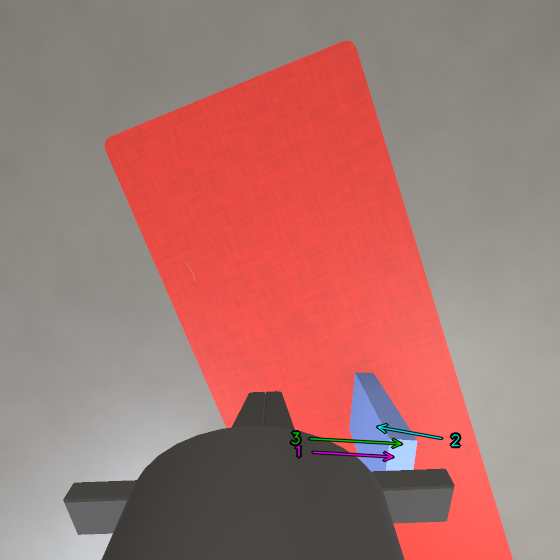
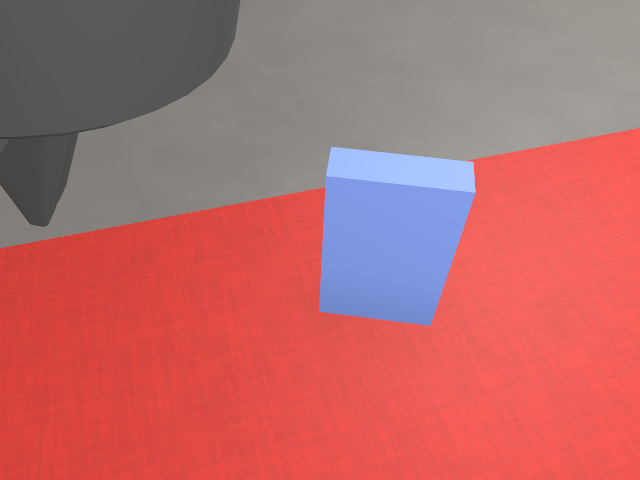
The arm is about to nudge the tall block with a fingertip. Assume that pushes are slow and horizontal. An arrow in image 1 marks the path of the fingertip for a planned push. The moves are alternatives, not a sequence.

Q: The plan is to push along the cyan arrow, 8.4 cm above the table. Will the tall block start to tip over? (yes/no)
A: yes

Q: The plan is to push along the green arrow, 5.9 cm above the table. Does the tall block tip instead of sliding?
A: Yes
